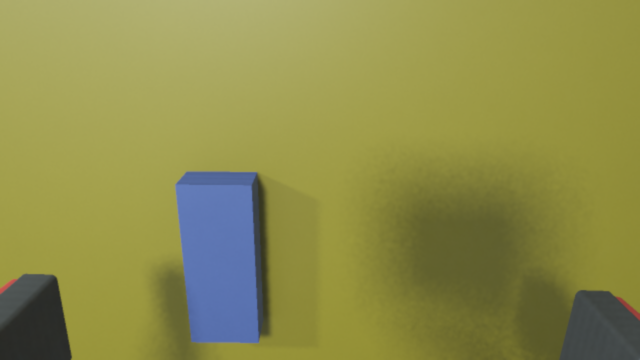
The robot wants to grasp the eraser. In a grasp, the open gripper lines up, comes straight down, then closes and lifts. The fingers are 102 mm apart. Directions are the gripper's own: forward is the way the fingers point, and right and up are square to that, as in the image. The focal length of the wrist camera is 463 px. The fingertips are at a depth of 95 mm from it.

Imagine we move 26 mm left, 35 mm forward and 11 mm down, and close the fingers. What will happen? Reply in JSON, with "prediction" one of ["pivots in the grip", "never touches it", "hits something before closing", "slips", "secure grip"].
{"prediction": "never touches it"}
